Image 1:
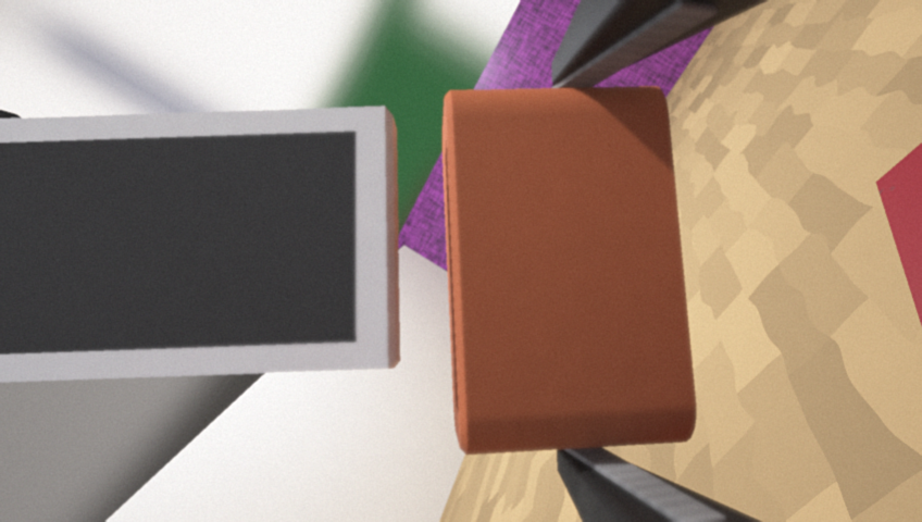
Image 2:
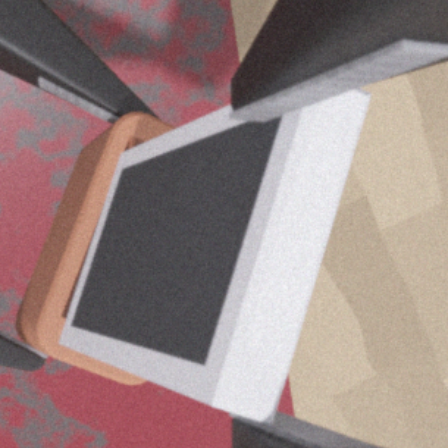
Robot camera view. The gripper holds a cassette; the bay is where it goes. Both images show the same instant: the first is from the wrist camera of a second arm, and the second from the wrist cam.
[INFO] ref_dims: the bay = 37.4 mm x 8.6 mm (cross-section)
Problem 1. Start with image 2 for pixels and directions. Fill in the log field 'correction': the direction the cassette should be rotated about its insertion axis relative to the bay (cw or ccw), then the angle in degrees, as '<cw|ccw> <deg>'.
cw 3

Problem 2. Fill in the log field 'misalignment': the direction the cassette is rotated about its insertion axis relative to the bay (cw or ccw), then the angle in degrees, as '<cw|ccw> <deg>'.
ccw 3

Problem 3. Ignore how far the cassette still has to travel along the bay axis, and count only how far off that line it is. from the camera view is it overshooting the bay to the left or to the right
to the left

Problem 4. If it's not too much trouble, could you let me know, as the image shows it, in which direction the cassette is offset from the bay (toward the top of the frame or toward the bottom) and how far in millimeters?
Toward the bottom of the frame, 4 mm

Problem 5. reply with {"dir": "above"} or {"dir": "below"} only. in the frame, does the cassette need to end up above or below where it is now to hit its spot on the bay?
{"dir": "above"}

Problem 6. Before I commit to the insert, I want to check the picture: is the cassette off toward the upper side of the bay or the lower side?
It's off toward the lower side in the picture.

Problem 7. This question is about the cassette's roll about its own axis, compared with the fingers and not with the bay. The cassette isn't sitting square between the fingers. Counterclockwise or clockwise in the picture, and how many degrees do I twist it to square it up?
Counterclockwise, 19°

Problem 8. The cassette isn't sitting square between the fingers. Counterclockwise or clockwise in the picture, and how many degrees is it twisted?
Clockwise, 19°

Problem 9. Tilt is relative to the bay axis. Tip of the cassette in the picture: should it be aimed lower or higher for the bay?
lower

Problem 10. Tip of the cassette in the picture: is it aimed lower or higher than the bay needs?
higher

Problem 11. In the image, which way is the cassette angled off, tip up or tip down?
Tip up

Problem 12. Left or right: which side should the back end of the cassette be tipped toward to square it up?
Left
